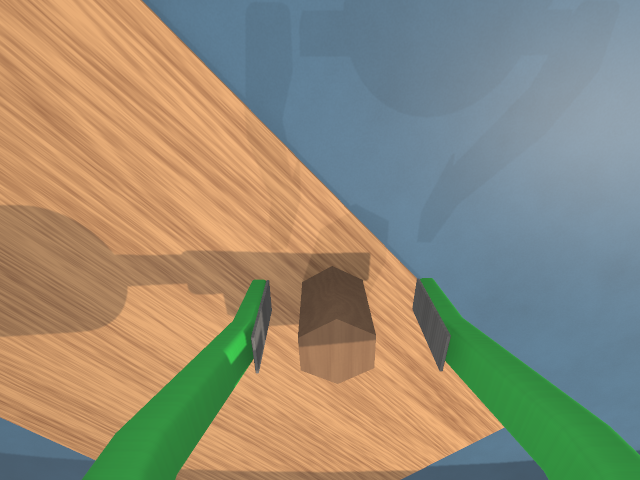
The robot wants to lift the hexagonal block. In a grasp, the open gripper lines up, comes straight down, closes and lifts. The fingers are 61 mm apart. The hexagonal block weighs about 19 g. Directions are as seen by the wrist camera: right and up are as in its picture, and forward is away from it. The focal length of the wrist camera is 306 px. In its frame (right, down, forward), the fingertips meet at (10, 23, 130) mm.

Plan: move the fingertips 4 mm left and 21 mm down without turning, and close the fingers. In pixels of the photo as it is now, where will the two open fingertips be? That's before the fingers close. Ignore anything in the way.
(262, 345) and (406, 343)

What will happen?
It's held firmly, and lifts cleanly.

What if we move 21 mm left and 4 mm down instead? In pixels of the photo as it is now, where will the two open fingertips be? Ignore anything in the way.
(220, 305) and (363, 303)
